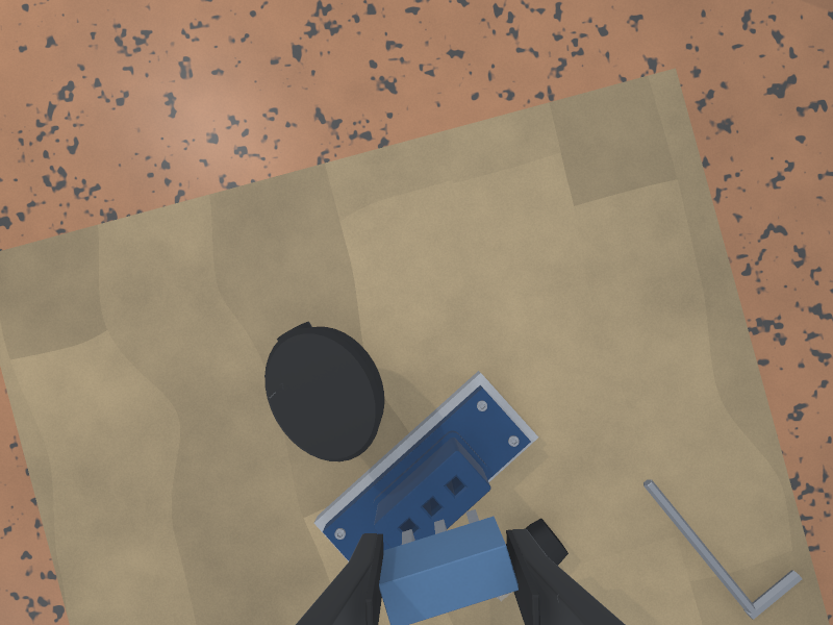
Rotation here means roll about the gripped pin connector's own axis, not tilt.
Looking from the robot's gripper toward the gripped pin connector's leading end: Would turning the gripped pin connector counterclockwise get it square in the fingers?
No
